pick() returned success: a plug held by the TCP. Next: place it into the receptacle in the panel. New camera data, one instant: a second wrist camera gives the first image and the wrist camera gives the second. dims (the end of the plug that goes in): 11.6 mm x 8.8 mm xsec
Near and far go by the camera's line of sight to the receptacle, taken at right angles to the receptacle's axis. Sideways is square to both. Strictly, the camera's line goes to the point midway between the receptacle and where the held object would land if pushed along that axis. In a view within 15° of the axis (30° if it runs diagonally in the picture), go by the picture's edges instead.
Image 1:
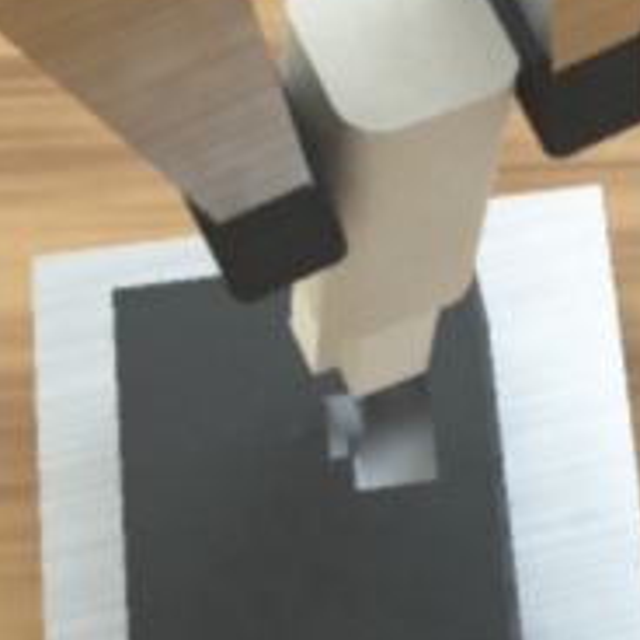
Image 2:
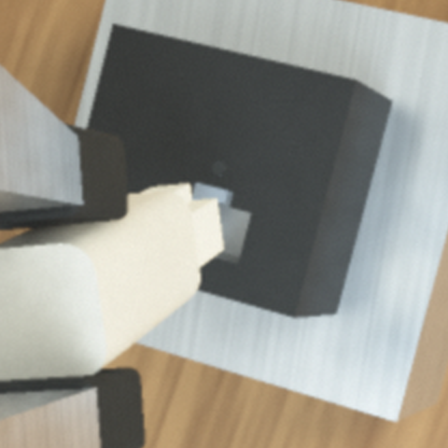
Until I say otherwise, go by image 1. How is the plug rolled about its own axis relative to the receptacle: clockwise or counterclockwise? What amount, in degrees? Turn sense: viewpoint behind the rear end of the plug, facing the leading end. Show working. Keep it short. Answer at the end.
Across its leading end, its midline runs from (314, 346) to (409, 309)
Matched to the receptacle, that would run from (310, 330) to (413, 324)
So it's rolled about 19° counterclockwise
Answer: counterclockwise, 19 degrees
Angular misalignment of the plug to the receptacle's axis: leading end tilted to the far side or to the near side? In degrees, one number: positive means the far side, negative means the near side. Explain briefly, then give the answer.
Leading end at (362, 327)
30 mm back along its center line: (384, 162)
If it were straight, that would be at (312, 209)
The difference has a component of 17.4 px to the far side
At about 12.6 px/mm, that's 17.4 / 12.6 = 1.4 mm
Its rear end leans asin(1.4 / 30) = 3° that way, so its leading end points to the near side
Answer: -3
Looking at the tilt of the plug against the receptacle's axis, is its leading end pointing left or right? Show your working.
Leading end at (362, 327)
30 mm back along its center line: (384, 162)
If it were straight, that would be at (312, 209)
The difference has a component of 85.7 px right
At about 13.64 px/mm, that's 85.7 / 13.64 = 6.3 mm
Its rear end leans asin(6.3 / 30) = 12° that way, so its leading end points left
Answer: left
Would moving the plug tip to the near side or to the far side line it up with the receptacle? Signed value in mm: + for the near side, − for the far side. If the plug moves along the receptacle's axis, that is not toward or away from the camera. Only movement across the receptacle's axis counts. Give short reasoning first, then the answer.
Image 1: leading end at (362, 327), receptacle at (391, 419)
Image 2: leading end at (177, 227), receptacle at (204, 227)
Let g be the gap along the axis, d the offset away from image 1's camera, and s the offset to the right in image 1
s ≈ 0.8 mm
In image 1 it looks 8.1 mm out along the axis: 0.28 g + 0.96 d - 0.01 s = 8.1
In image 2 it looks 3.4 mm out along the axis: 0.32 g - 0.93 d - 0.15 s = 3.4
Solving: g = 19.2 mm, d = 2.8 mm
Answer: 2.8
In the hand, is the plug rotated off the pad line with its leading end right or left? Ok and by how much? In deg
left, 11 degrees
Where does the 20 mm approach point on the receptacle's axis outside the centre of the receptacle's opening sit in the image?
(365, 358)
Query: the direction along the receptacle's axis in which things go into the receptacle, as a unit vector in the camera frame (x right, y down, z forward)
[-0.01, 0.37, 0.93]
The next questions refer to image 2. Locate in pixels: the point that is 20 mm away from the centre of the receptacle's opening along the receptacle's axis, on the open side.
(154, 222)
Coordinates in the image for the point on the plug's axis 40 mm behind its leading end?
(68, 294)
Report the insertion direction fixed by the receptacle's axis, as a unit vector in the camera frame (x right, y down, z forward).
[0.31, 0.01, 0.95]
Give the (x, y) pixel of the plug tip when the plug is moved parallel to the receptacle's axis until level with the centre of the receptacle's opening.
(223, 232)
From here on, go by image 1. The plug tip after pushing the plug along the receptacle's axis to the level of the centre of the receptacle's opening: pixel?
(388, 387)
